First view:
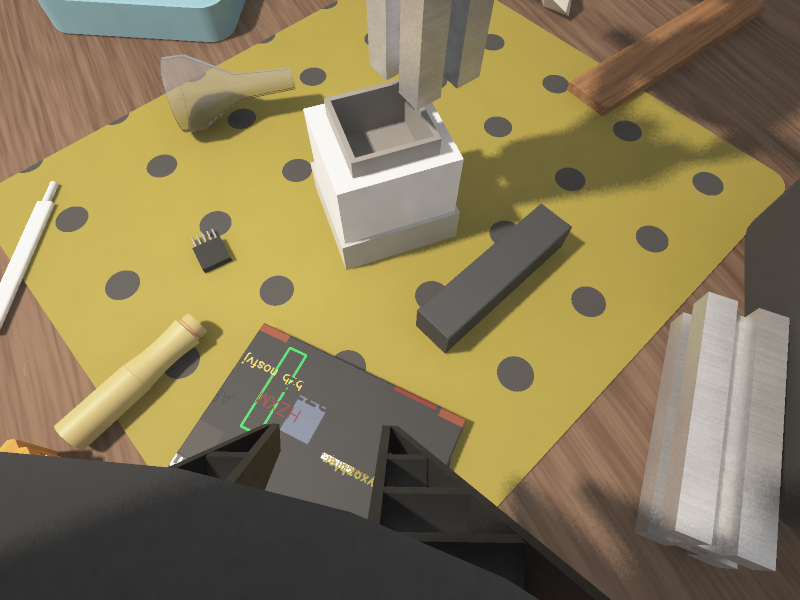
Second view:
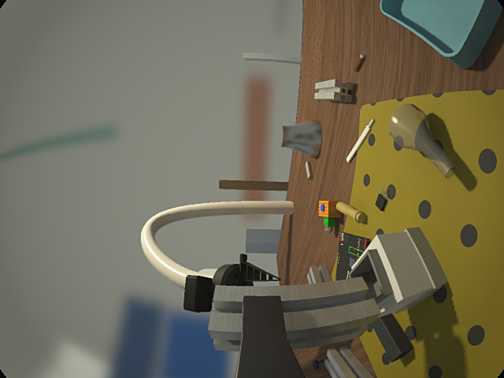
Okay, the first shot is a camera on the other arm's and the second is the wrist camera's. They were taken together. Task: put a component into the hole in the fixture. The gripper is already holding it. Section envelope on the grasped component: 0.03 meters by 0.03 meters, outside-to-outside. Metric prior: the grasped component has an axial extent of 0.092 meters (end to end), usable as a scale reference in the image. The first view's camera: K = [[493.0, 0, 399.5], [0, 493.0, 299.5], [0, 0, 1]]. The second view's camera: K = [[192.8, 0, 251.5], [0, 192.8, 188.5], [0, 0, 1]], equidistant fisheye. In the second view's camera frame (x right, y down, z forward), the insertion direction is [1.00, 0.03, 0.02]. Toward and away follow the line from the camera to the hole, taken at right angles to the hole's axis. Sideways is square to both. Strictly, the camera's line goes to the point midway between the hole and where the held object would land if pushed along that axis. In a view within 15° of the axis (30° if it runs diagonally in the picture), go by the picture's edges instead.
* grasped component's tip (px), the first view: (424, 70)
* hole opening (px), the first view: (381, 118)
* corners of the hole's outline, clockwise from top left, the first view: (330, 100), (405, 82), (434, 136), (354, 157)
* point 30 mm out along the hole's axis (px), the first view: (378, 48)
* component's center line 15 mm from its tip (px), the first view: (426, 34)
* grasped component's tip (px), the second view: (362, 307)
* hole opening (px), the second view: (364, 283)
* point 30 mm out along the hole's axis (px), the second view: (328, 288)
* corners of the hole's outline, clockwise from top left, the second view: (367, 254), (381, 293), (359, 309), (350, 274)
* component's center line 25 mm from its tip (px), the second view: (327, 314)
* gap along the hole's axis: 11.5 mm
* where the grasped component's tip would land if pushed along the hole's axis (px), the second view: (375, 304)
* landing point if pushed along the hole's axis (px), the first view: (422, 94)
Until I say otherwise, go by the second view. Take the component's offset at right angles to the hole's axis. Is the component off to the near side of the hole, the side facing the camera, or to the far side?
near
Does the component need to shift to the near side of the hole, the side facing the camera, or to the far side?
far
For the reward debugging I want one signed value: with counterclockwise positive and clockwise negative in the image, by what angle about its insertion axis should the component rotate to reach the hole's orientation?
-17°
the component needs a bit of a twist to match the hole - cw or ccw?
cw
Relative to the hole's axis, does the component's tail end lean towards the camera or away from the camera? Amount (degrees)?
1 deg away
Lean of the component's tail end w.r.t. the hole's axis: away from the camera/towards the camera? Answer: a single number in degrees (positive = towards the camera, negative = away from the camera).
-1
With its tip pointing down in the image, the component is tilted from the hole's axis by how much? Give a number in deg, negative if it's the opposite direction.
-1
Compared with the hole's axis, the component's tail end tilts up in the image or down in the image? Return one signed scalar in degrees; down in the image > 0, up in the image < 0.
1
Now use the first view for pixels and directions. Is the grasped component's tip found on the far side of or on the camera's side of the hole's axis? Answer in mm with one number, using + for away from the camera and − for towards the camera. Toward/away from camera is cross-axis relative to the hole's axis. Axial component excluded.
13.2
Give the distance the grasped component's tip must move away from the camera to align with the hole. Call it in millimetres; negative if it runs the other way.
-13.2
